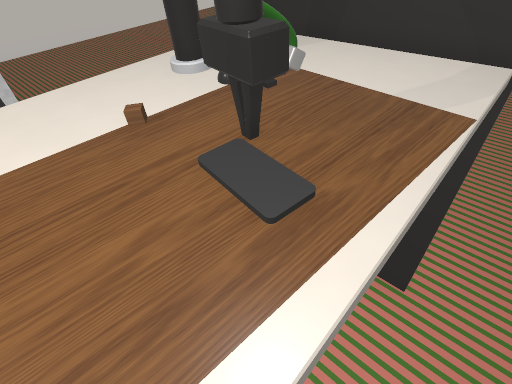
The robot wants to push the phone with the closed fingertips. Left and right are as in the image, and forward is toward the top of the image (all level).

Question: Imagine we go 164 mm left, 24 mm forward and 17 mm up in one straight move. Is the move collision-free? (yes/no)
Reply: yes
